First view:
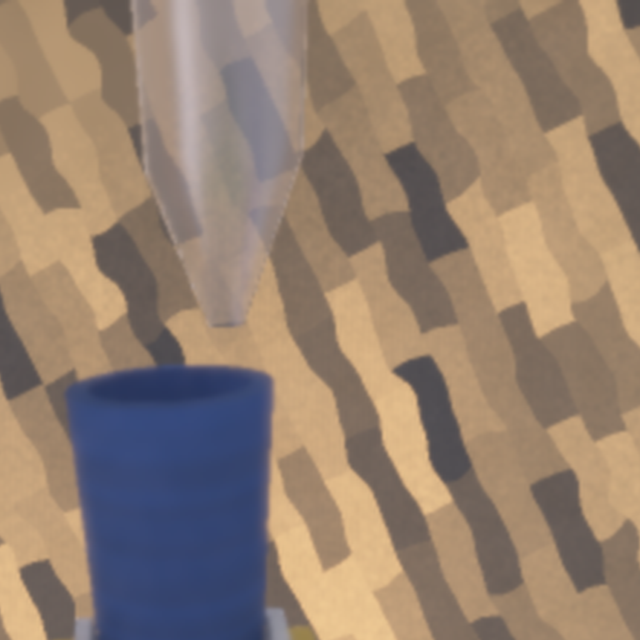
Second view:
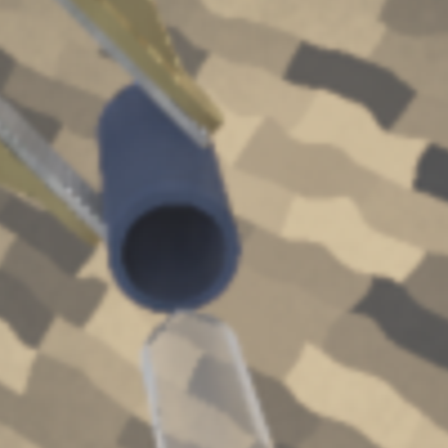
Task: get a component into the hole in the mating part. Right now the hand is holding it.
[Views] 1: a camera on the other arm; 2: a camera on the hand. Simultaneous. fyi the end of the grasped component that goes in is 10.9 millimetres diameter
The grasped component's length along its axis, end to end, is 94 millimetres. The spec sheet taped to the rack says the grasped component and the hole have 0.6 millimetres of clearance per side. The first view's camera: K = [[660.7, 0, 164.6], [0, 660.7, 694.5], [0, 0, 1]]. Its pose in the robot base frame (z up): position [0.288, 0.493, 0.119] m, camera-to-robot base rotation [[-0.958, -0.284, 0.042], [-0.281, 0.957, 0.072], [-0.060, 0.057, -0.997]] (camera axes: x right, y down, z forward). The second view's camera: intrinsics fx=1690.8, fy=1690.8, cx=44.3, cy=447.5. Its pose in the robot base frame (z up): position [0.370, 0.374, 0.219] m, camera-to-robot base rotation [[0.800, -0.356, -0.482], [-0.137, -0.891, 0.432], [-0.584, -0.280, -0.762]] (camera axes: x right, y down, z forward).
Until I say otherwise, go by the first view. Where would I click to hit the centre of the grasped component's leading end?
(226, 325)
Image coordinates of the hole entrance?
(169, 383)
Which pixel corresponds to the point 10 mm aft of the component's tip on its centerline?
(222, 161)
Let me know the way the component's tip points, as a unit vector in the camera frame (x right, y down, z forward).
[0.08, 0.82, 0.56]
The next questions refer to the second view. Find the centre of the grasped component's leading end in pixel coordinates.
(180, 321)
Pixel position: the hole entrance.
(174, 253)
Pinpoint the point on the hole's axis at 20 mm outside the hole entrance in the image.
(187, 325)
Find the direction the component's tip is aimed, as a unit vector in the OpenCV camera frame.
[-0.04, -0.47, 0.88]
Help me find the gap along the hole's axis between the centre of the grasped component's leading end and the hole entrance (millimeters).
3 mm
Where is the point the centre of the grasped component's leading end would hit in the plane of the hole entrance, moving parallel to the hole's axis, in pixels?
(178, 311)
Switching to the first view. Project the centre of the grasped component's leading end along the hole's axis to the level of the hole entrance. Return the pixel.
(226, 366)
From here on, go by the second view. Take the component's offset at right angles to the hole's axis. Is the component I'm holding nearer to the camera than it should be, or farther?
It's farther than it should be.
